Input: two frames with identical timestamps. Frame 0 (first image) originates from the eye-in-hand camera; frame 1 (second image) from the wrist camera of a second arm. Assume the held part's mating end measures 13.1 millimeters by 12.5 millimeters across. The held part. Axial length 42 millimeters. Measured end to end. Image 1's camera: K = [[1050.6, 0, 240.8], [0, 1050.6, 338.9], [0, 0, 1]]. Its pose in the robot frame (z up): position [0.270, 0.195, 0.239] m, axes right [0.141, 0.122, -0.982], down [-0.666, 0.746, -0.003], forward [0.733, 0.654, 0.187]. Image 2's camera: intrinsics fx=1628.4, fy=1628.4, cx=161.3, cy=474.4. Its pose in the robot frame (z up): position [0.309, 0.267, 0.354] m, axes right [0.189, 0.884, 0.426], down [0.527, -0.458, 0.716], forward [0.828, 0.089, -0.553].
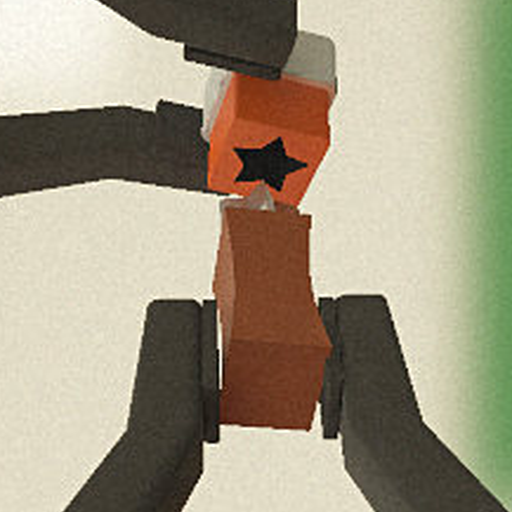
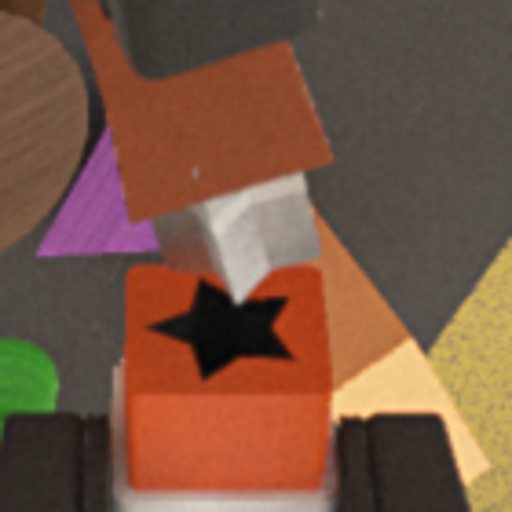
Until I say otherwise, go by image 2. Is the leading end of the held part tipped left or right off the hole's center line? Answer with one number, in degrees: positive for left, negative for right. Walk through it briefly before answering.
Leading end at [248, 248]
10 mm back along its center line: [219, 152]
If it were straight, that would be at [253, 147]
The difference has a component of 33.4 px left
At about 12.84 px/mm, that's 33.4 / 12.84 = 2.6 mm
Its tail end leans asin(2.6 / 10) = 15° that way, so its leading end points right
So: -15
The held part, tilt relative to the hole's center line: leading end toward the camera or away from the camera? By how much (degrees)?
away, 2°
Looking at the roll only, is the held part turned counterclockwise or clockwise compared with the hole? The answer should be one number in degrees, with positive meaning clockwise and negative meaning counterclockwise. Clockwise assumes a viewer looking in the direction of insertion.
-8
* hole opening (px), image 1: [267, 165]
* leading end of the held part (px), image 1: [257, 212]
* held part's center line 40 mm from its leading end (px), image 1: [271, 378]
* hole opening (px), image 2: [226, 327]
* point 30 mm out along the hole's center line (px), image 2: [238, 23]
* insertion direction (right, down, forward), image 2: [0.00, 0.68, 0.73]
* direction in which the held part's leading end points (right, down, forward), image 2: [0.26, 0.65, 0.72]
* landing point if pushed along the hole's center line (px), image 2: [243, 337]
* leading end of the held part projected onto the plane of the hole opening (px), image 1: [258, 169]
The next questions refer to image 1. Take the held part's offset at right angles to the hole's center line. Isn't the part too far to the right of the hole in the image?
No
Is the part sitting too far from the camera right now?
Yes
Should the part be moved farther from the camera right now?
No
